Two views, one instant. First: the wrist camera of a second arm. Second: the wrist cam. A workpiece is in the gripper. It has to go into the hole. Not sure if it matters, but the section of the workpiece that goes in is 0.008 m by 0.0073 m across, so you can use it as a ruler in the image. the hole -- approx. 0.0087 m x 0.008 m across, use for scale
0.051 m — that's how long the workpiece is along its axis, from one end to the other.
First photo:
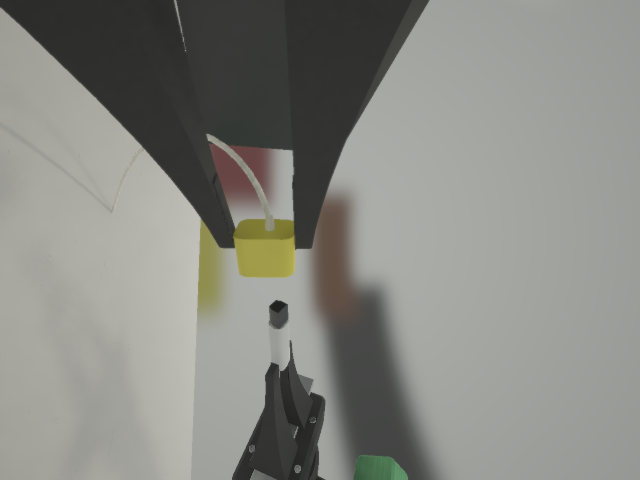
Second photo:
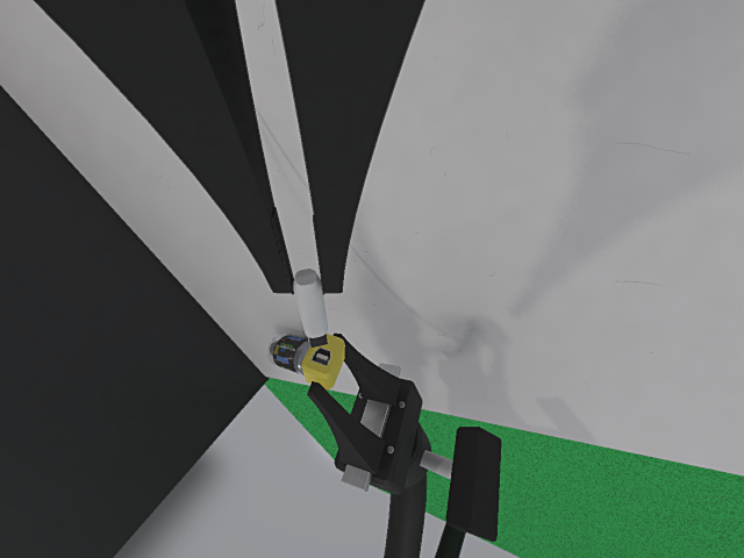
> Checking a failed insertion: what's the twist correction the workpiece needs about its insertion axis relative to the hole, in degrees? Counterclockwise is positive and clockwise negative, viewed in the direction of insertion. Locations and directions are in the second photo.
-35°
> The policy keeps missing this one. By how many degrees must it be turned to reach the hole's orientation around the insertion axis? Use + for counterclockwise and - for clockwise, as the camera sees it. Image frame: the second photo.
-35°
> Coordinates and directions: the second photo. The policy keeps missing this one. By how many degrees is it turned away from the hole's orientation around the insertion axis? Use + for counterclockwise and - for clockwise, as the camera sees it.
35°
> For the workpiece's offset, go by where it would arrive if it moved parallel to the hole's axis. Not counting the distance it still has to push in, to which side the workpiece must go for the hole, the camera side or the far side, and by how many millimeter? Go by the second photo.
To the far side, 1.2 mm.
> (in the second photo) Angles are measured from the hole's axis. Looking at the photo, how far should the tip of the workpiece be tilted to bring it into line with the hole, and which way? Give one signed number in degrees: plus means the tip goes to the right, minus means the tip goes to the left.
-2°
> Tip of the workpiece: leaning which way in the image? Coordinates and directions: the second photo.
Right
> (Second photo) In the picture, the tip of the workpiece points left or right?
right
